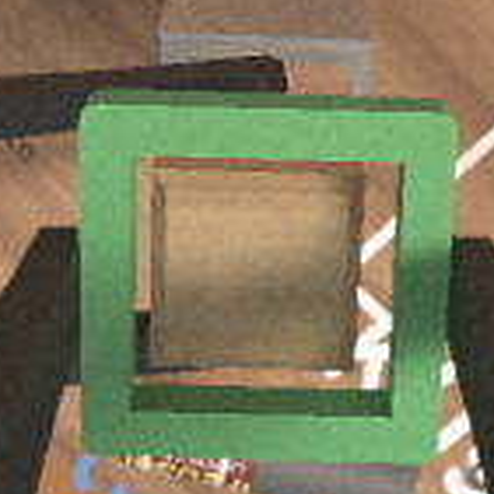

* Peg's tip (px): (255, 278)
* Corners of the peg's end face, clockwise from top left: (166, 189), (349, 195), (340, 364), (164, 357)
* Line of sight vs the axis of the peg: 21°
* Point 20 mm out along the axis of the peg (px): (251, 369)
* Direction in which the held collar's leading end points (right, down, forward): [-0.01, -0.27, 0.96]
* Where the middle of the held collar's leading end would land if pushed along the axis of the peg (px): (264, 260)
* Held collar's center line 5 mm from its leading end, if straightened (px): (263, 286)

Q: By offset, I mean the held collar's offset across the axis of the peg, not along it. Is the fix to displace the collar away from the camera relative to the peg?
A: Yes

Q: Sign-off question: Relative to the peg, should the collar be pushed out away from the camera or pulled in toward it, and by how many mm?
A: Out away from the camera, 2 mm

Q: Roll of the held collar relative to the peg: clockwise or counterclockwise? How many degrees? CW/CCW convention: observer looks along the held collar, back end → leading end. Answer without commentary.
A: 0°

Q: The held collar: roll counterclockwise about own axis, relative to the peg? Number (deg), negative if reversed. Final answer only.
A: 0

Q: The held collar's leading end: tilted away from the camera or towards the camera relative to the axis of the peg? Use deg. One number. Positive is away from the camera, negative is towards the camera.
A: 3

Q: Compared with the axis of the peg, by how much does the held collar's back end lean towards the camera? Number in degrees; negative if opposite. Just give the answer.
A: 3
